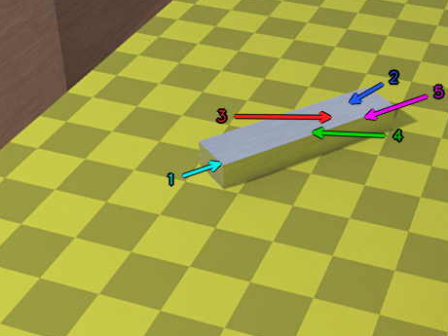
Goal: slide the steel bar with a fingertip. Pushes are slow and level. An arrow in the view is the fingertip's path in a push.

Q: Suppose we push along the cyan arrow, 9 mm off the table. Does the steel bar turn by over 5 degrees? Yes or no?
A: No
